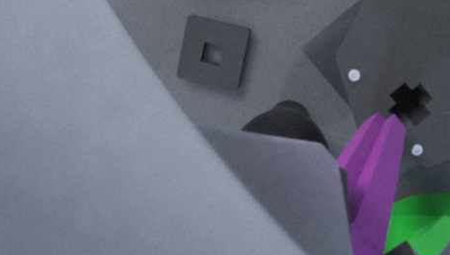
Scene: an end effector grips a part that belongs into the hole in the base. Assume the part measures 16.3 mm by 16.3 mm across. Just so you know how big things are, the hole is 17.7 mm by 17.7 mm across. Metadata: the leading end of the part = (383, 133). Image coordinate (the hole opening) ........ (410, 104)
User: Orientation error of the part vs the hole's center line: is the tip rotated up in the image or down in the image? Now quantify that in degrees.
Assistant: Down, 1°

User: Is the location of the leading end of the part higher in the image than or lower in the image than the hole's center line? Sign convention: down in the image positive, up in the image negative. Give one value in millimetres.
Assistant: 9

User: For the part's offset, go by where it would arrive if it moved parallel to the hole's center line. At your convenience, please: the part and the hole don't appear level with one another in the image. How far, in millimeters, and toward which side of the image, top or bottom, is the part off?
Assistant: Toward the bottom, 9 mm

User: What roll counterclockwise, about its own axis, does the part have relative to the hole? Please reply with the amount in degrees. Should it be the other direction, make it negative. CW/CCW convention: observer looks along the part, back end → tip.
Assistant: -1
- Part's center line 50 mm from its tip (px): (366, 174)

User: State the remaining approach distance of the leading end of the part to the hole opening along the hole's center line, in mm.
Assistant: Hard to tell from nearly end-on: about 9 to 27 mm. A side view would settle it.
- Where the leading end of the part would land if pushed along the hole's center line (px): (380, 126)
